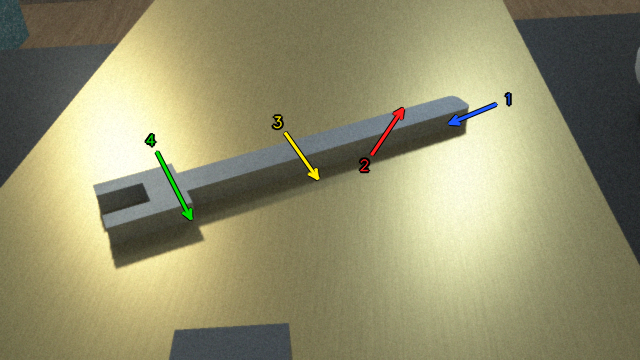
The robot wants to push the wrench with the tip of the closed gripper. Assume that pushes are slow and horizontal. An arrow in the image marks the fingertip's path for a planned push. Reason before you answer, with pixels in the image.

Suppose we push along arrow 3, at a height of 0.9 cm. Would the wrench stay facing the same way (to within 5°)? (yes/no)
Center of mass: [284, 160]
Path: [285, 133] to [317, 178]
Looking along the push, its line passes 1.3 cm left of the center of mass.
Pushing on the left turns it clockwise.
Answer: no
